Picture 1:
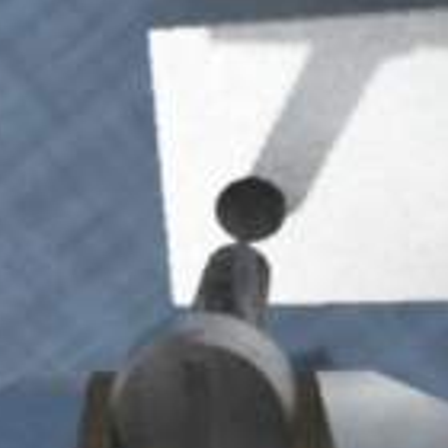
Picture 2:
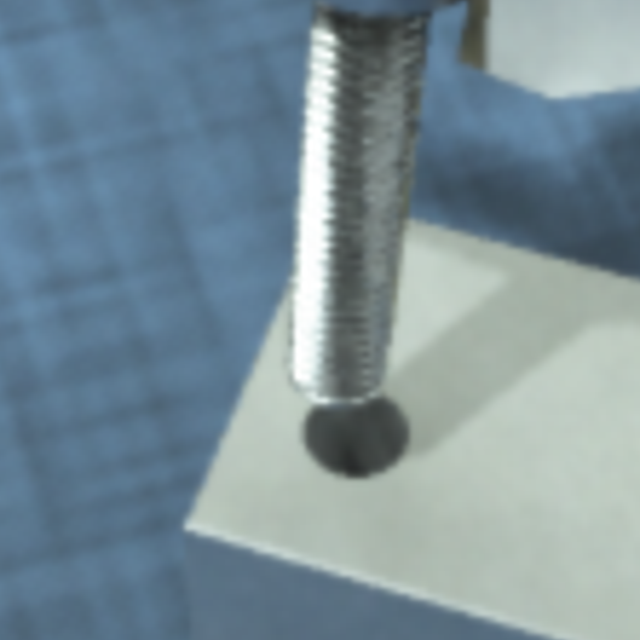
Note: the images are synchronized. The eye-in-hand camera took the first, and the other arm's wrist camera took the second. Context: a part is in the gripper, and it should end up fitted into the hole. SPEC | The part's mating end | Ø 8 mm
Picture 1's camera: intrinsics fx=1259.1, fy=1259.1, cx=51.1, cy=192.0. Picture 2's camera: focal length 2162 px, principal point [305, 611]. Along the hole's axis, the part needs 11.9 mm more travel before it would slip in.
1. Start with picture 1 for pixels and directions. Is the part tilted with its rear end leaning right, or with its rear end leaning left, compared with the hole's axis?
left
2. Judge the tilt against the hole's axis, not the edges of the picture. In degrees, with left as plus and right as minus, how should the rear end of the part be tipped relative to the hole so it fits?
-2°
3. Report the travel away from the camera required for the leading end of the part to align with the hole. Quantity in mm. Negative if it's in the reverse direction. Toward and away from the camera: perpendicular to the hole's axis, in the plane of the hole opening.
-2.9
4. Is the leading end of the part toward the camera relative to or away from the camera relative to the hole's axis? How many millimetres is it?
2.9 mm away
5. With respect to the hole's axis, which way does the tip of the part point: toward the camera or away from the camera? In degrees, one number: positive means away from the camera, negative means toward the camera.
+10
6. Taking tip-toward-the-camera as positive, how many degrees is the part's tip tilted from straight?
-10 degrees
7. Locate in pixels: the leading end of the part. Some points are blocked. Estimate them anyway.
[237, 274]
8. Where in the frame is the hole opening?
[250, 210]
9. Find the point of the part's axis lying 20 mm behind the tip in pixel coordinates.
[223, 329]
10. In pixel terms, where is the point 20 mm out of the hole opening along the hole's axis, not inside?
[242, 284]
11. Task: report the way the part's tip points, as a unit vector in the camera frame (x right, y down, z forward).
[0.21, -0.21, 0.95]
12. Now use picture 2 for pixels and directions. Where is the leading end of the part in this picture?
[336, 372]
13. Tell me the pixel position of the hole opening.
[356, 432]
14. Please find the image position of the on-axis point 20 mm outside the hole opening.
[364, 285]
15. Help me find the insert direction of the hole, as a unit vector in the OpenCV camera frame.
[-0.01, 0.48, 0.88]
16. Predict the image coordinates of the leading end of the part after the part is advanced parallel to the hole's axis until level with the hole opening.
[333, 455]
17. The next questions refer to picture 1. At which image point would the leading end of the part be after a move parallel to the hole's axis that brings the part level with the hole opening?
[242, 231]
